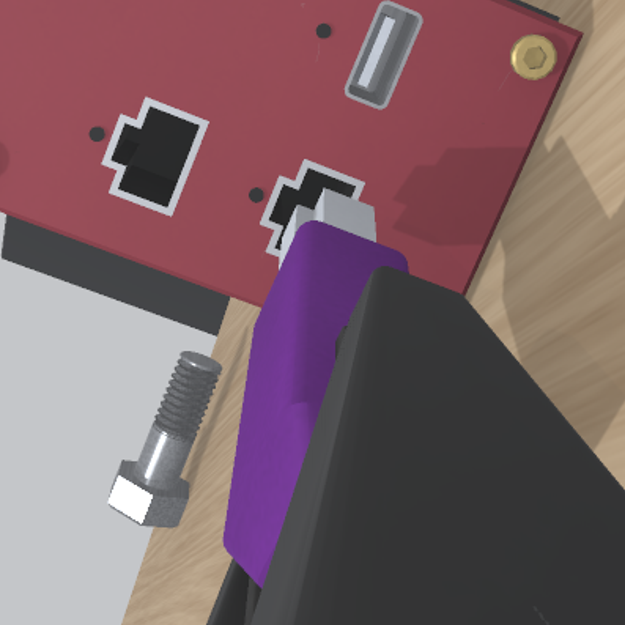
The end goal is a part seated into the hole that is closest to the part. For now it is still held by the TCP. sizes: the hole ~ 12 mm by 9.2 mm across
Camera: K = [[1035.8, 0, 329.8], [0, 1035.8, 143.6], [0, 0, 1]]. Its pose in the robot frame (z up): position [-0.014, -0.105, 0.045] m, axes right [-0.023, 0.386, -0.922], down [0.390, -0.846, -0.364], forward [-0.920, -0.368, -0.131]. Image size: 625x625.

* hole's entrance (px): (315, 217)
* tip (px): (330, 235)
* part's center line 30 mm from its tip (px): (328, 372)
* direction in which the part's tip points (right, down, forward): [0.01, -0.36, 0.93]
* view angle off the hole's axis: 15°
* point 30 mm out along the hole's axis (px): (328, 291)
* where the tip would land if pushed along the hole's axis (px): (325, 212)
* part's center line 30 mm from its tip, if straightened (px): (350, 323)

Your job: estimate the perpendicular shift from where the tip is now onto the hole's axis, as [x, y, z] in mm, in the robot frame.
[0.2, -1.1, 1.1]

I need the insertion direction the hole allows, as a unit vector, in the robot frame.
[-0.98, -0.22, 0.00]

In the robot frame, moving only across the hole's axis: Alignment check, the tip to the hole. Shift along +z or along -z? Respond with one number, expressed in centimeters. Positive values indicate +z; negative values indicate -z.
0.1

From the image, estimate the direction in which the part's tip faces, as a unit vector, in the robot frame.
[-1.00, -0.04, 0.00]

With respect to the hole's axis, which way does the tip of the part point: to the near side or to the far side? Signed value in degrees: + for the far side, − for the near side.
-9

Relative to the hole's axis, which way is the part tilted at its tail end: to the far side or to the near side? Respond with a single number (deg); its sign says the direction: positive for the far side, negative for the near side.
9
